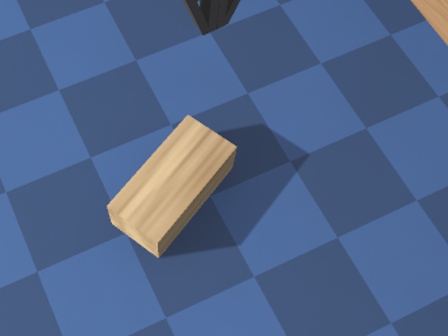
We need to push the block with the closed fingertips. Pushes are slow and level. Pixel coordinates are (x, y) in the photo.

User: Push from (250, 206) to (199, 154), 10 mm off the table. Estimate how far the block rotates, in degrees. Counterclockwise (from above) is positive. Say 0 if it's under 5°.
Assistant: 34
